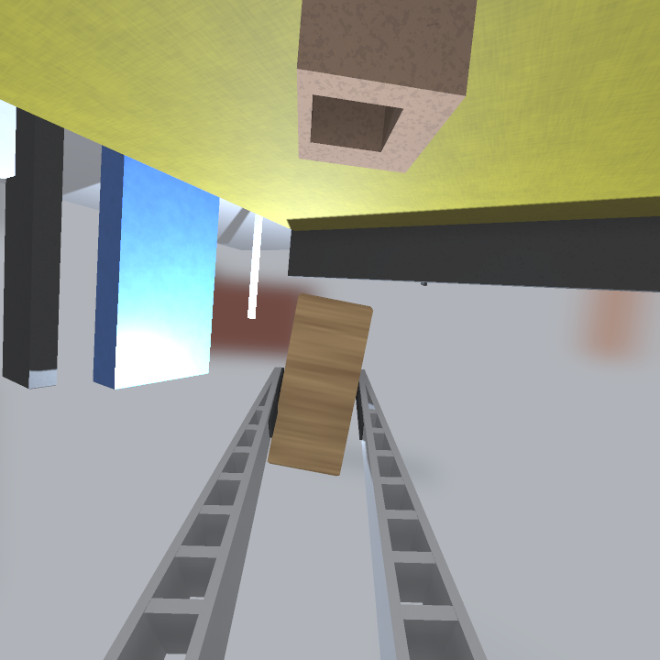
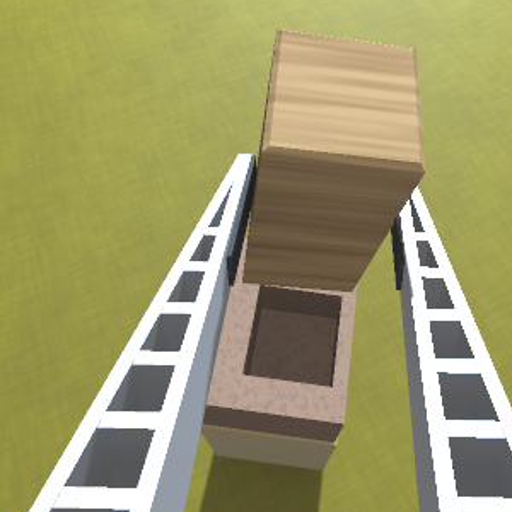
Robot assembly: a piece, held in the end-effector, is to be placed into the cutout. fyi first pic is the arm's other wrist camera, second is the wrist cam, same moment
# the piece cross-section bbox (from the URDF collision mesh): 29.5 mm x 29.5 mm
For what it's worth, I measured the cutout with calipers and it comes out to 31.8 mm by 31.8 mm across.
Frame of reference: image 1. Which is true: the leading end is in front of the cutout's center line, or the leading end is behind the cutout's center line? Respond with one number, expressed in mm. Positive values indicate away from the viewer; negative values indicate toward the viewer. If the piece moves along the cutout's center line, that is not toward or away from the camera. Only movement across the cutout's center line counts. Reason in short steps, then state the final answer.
Image 1: leading end at (335, 300), cutout at (351, 127)
Image 2: leading end at (300, 236), cutout at (294, 333)
Let g be the gap along the axis, d the offset away from image 1's camera, and s the offset to the right in image 1
s ≈ 0.1 mm
In image 1 it looks 63.5 mm out along the axis: 0.88 g + 0.48 d = 63.5
In image 2 it looks 25.3 mm out along the axis: 0.26 g + 0.96 d - 0.02 s = 25.3
Solving: g = 67.8 mm, d = 8.0 mm
So: 8.0

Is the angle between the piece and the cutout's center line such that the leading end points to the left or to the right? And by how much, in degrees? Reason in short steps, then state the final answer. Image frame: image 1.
Leading end at (335, 300)
50 mm back along its center line: (314, 412)
If it were straight, that would be at (325, 413)
The difference has a component of 11.4 px to the left
At about 2.25 px/mm, that's 11.4 / 2.25 = 5.1 mm
Its rear end leans asin(5.1 / 50) = 6° that way, so its leading end points to the right
So: Right, 6°

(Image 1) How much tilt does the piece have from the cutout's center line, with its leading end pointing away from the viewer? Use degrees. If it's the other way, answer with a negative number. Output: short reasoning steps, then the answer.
Leading end at (335, 300)
50 mm back along its center line: (314, 412)
If it were straight, that would be at (325, 413)
The difference has a component of 0.5 px toward the viewer
At about 0.75 px/mm, that's 0.5 / 0.75 = 0.7 mm
Its rear end leans asin(0.7 / 50) = 1° that way, so its leading end points away from the viewer
So: 1

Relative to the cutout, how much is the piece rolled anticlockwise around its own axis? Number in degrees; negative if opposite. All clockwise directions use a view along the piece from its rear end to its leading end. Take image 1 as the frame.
5
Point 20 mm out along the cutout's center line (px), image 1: (346, 179)
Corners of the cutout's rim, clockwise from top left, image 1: (312, 94), (403, 108), (381, 152), (310, 142)
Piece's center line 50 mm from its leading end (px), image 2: (330, 146)
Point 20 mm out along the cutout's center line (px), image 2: (295, 316)
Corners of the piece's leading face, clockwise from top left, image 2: (257, 188), (348, 198), (346, 289), (246, 280)
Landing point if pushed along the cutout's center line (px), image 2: (295, 312)
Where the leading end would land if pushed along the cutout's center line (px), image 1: (350, 137)

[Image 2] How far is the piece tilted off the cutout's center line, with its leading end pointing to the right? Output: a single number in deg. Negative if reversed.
-6
